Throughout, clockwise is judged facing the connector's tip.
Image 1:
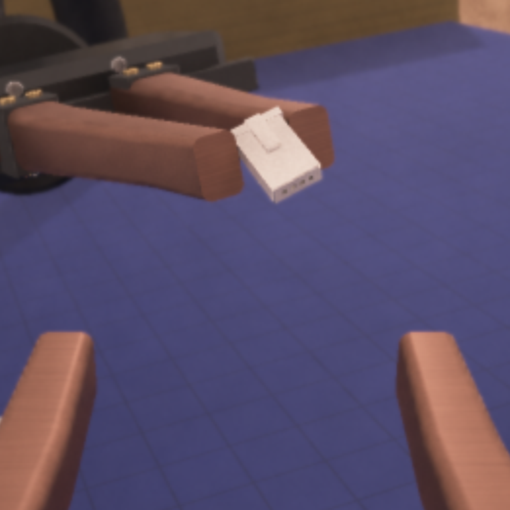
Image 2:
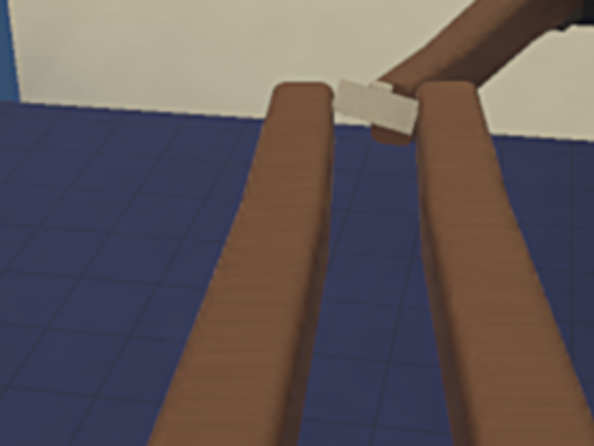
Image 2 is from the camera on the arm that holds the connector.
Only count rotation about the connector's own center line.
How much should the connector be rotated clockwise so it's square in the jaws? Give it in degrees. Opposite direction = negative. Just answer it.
17
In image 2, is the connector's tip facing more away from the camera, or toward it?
away
